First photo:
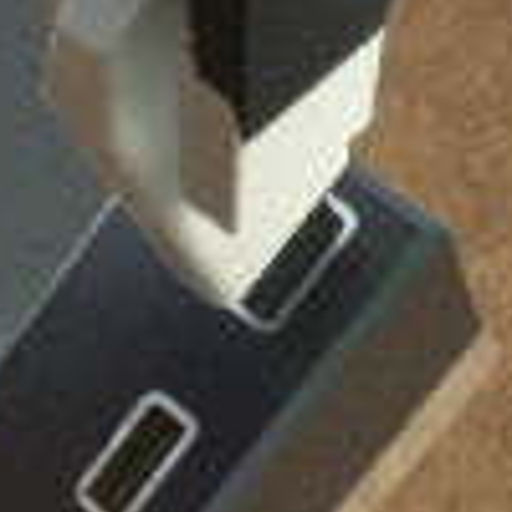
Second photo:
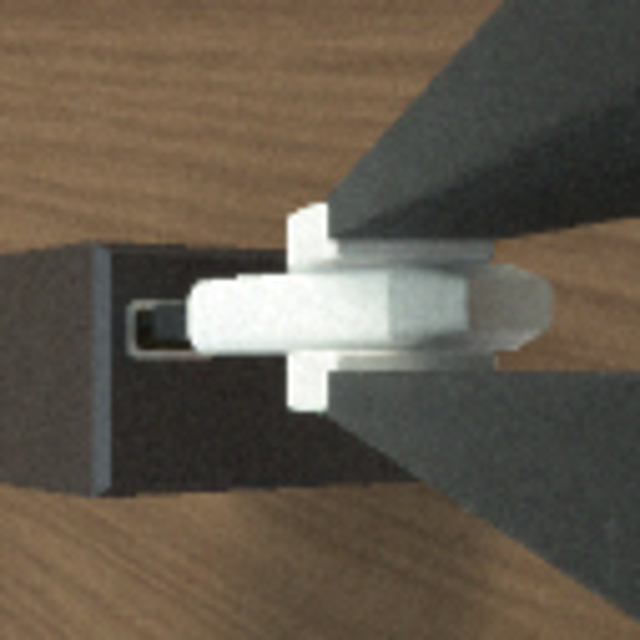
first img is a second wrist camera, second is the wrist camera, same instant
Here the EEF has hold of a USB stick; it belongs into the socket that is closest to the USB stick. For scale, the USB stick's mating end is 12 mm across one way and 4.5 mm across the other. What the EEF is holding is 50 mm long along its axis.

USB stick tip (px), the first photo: [285, 262]
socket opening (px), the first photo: [288, 259]
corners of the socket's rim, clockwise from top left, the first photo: [309, 193], [347, 221], [268, 325], [231, 296]
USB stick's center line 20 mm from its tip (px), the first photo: [237, 173]
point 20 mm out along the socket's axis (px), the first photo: [236, 179]
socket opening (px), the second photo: [173, 329]
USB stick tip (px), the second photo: [189, 321]
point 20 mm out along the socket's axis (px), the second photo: [280, 324]
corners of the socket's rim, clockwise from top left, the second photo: [134, 308], [212, 310], [212, 349], [134, 349]
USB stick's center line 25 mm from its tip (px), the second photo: [324, 314]
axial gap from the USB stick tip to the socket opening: 2.3 mm
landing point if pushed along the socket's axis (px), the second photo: [178, 322]
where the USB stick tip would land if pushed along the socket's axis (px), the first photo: [290, 270]

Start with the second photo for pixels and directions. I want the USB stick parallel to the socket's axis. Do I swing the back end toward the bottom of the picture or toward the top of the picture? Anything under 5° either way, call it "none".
none

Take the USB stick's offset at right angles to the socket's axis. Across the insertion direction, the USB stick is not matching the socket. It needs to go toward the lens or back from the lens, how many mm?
Toward the lens, 0.8 mm.

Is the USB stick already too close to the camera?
No

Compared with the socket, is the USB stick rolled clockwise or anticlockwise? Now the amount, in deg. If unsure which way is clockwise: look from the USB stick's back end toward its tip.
0°

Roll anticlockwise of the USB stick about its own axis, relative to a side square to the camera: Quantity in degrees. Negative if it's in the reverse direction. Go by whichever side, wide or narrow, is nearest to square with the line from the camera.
-3

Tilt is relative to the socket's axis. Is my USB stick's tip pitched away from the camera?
Yes.

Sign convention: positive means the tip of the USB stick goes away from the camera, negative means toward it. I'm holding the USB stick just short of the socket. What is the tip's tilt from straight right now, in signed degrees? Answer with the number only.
2
